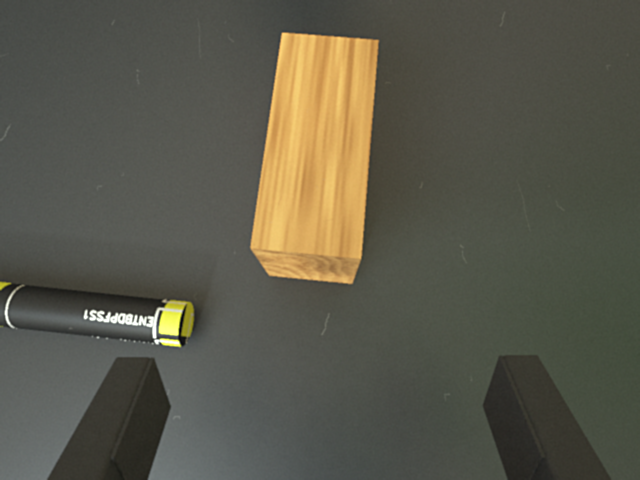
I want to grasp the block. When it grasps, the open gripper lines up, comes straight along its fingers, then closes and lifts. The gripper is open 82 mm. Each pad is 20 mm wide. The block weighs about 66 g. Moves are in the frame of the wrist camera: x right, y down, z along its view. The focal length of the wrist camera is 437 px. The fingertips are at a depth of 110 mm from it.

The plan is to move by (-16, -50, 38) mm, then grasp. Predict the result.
It's held firmly, and lifts cleanly.

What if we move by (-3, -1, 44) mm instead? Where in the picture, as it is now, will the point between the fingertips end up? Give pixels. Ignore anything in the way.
(316, 339)

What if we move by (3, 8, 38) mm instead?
(332, 369)
